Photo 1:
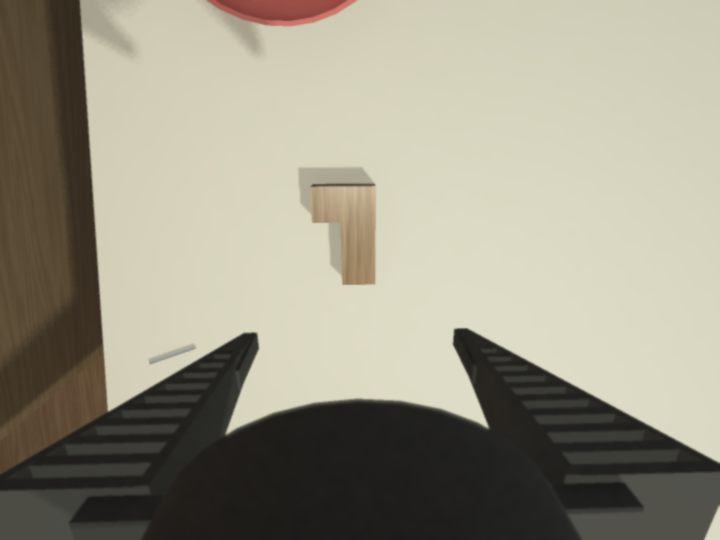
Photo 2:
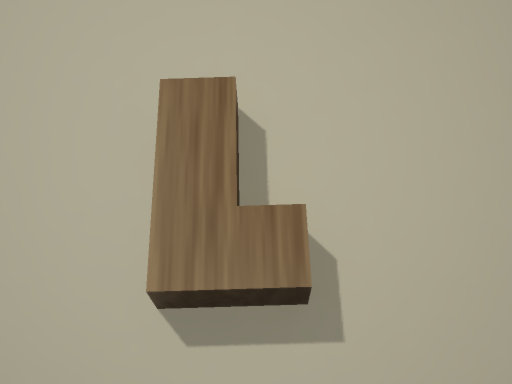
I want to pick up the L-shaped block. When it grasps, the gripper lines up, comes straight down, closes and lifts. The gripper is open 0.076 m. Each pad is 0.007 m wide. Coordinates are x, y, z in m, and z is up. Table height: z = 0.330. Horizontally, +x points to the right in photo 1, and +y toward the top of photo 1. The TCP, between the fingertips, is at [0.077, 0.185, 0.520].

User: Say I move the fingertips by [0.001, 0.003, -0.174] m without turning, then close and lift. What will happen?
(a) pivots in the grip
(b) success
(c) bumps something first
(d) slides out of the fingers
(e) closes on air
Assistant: b
